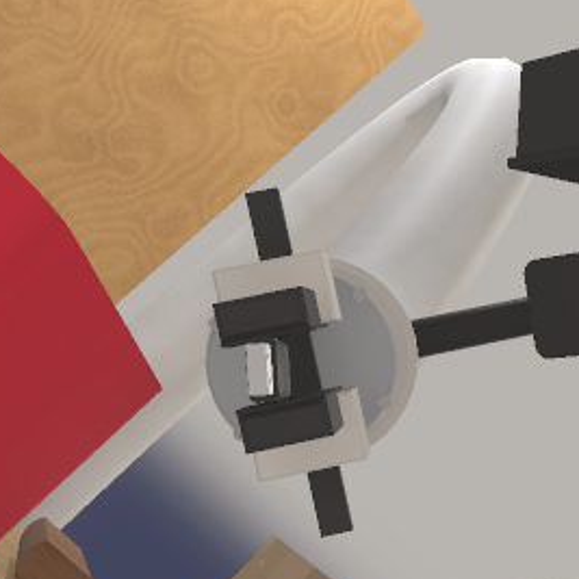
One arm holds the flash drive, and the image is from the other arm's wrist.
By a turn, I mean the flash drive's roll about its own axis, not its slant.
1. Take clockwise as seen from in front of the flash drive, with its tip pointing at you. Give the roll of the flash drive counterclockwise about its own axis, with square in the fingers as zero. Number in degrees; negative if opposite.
-8.2
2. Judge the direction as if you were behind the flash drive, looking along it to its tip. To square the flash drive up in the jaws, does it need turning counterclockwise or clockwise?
clockwise
